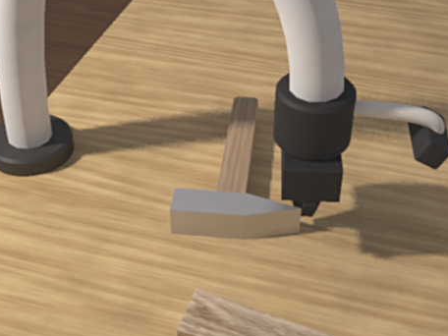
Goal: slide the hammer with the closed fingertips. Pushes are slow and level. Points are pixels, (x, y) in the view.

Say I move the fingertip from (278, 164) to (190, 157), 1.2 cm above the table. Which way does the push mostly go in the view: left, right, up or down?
left

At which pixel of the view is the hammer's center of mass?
(225, 208)

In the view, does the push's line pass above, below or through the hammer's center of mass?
Above it

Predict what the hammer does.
It slides, and turns counterclockwise by about 40° (seen from above).
